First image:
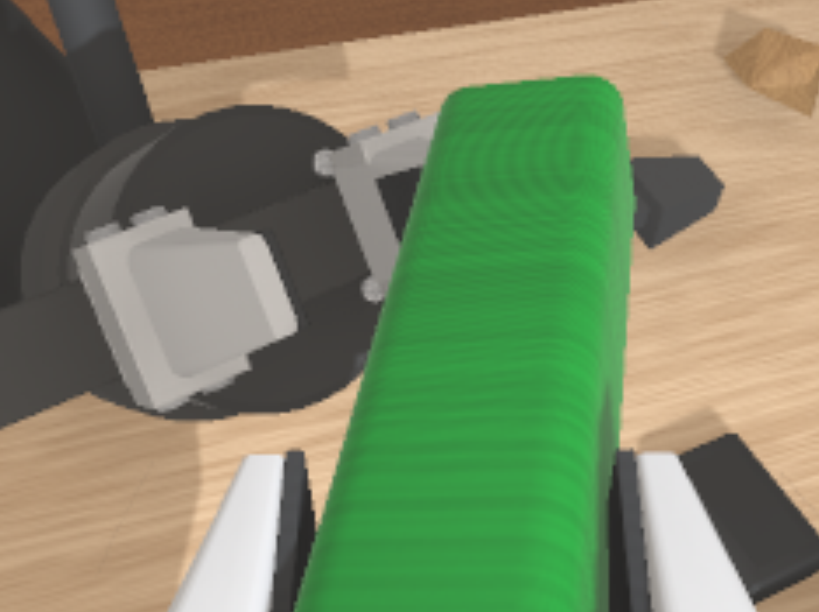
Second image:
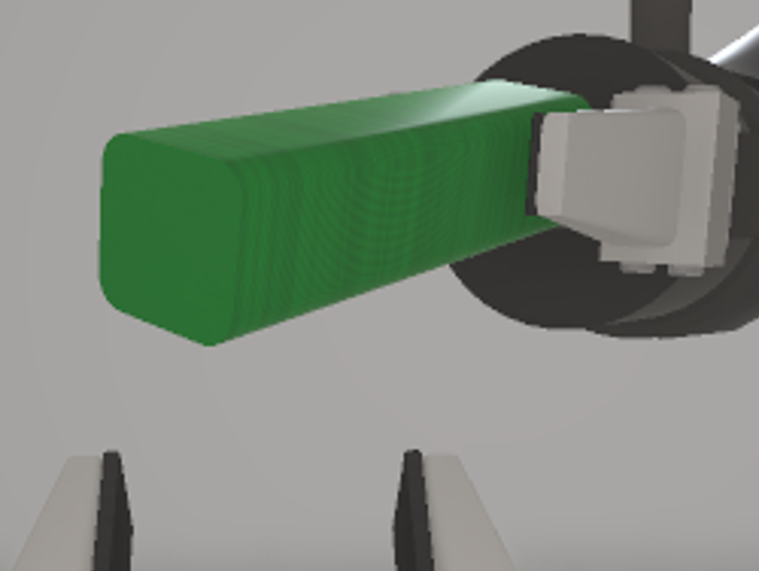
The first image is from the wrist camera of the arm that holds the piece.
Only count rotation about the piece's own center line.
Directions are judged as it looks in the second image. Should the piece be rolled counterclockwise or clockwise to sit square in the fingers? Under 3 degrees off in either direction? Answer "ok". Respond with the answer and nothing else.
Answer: Counterclockwise

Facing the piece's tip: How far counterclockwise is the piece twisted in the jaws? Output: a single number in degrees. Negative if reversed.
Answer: -10
